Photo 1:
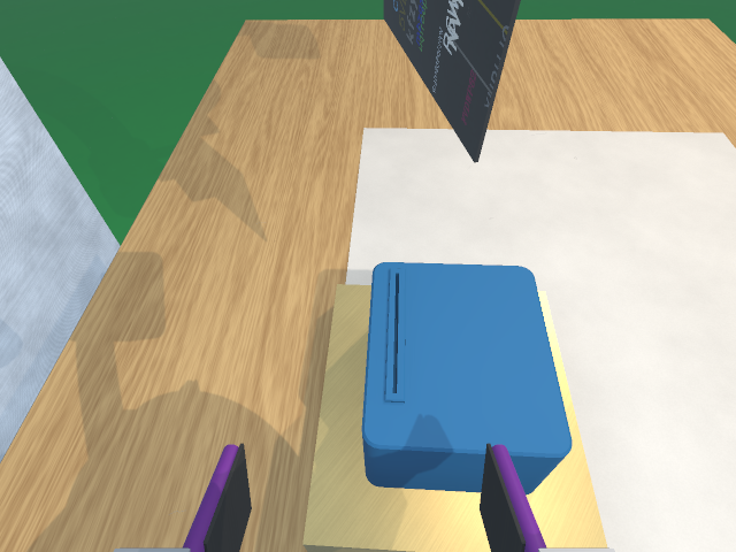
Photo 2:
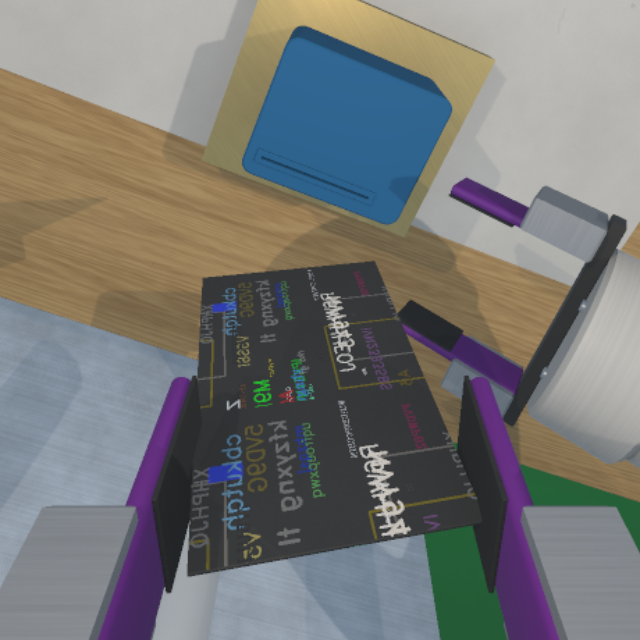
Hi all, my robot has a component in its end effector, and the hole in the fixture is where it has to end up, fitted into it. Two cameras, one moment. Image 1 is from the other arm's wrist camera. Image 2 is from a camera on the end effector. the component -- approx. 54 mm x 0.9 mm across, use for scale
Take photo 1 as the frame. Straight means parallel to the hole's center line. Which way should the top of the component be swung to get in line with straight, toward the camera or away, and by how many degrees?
Away from the camera, 11°

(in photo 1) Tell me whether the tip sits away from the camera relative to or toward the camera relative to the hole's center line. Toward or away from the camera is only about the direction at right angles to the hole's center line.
Away

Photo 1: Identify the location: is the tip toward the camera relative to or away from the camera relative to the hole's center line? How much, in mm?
Away, 7 mm

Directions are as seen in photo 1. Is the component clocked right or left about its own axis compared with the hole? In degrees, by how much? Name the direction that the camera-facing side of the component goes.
Right, 23 degrees

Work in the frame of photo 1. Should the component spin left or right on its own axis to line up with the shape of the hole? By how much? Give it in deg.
Left, 23 degrees

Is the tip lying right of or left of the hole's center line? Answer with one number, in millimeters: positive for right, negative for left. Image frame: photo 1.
4

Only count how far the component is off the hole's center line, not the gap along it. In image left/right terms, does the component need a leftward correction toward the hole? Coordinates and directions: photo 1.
Yes
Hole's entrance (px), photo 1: (396, 327)
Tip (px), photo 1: (425, 82)
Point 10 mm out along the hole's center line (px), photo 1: (397, 311)
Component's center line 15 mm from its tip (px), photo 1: (431, 19)
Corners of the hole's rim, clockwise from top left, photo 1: (395, 274), (399, 274), (396, 390), (392, 390)
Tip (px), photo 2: (290, 269)
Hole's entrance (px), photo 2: (315, 178)
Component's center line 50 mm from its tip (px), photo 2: (313, 392)
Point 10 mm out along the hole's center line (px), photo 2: (314, 186)
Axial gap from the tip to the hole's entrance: 93 mm
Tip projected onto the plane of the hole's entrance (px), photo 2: (305, 165)
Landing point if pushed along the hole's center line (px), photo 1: (407, 312)
